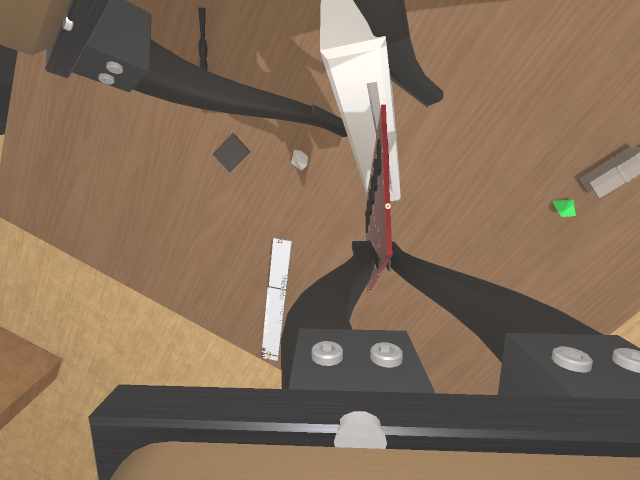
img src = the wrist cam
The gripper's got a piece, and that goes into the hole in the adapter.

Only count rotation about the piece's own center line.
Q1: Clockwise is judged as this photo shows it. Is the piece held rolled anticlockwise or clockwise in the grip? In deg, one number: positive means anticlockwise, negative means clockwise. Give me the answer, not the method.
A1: 3
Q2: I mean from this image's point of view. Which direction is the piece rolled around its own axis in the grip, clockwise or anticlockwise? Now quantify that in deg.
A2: 3° anticlockwise
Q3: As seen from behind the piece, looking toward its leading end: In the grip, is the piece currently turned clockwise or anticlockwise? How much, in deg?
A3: 3° anticlockwise
